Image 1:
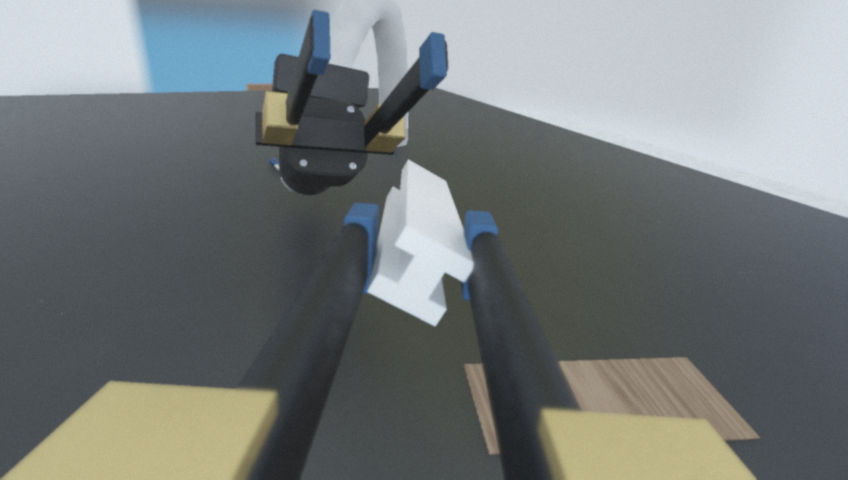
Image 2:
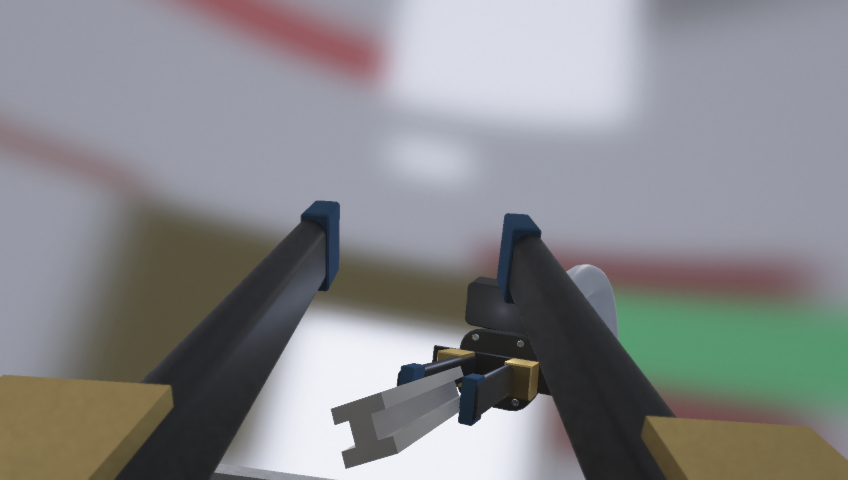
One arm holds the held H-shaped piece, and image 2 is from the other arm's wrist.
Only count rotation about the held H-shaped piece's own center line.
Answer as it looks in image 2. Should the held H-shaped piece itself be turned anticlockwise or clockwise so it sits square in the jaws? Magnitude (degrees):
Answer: 26° clockwise
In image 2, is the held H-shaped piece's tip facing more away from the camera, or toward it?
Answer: toward
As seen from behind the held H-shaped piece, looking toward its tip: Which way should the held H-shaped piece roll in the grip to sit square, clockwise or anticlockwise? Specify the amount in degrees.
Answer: 26° anticlockwise
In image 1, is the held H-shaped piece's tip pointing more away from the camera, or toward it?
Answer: away
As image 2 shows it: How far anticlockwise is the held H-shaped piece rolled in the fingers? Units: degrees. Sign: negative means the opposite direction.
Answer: 26
